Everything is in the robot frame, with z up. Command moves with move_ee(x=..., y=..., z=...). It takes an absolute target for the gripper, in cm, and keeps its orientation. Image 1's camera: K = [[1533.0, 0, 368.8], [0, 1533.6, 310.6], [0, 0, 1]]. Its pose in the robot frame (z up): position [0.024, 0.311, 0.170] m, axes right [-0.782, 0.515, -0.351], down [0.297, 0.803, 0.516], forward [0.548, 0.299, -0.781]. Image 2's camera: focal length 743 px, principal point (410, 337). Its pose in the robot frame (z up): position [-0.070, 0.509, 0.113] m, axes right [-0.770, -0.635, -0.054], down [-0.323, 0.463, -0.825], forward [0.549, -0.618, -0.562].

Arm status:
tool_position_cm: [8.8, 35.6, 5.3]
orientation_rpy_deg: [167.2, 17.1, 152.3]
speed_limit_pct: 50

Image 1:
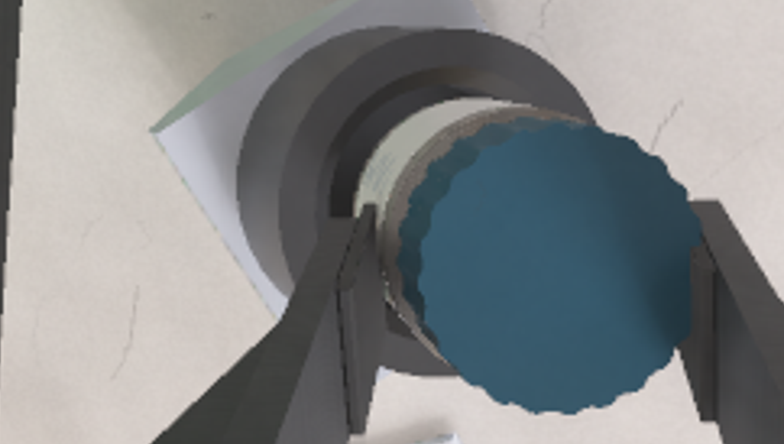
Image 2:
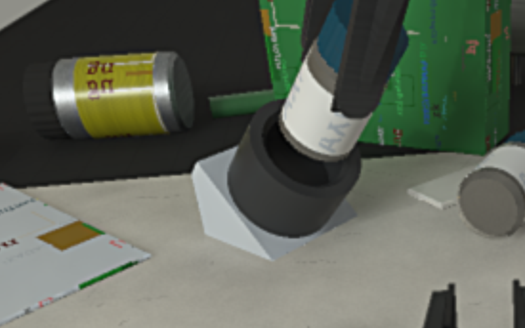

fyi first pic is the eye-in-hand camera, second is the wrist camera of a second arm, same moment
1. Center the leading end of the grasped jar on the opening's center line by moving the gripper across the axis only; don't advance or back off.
move_ee(x=8.8, y=35.6, z=5.3)
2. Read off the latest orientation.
[167.2, 17.1, 152.3]
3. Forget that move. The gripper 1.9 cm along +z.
move_ee(x=8.8, y=35.6, z=7.2)
